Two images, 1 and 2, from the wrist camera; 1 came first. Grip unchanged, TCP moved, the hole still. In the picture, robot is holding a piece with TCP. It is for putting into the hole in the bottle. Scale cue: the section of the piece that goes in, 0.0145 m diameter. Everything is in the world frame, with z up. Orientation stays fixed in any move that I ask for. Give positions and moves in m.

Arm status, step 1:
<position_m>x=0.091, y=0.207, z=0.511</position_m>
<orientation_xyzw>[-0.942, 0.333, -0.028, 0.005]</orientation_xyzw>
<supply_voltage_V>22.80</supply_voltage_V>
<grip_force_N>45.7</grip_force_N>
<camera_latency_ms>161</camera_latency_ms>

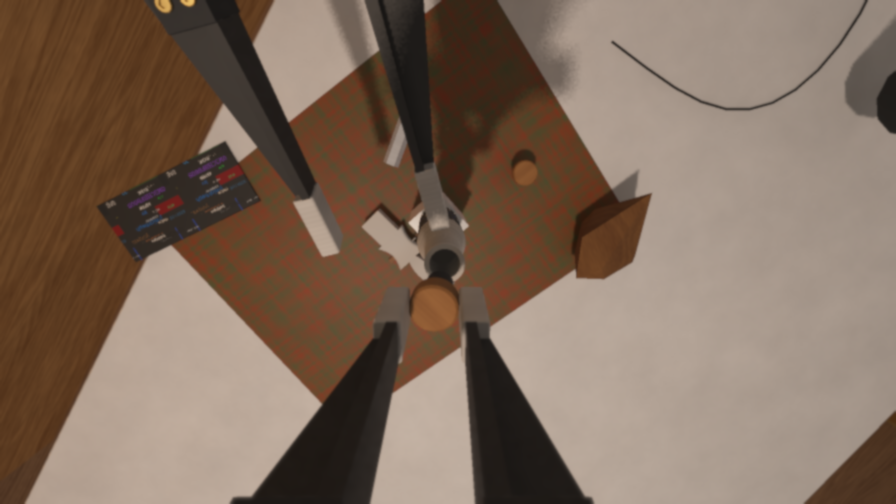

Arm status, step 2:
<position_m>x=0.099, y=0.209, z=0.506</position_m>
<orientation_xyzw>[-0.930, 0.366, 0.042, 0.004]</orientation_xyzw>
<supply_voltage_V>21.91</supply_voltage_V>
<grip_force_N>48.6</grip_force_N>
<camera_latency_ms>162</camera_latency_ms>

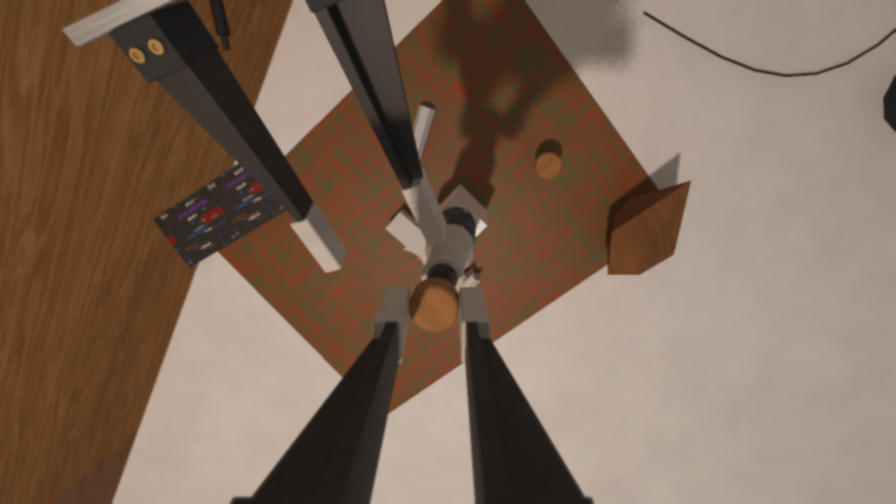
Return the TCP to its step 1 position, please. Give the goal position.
x=0.091, y=0.207, z=0.511
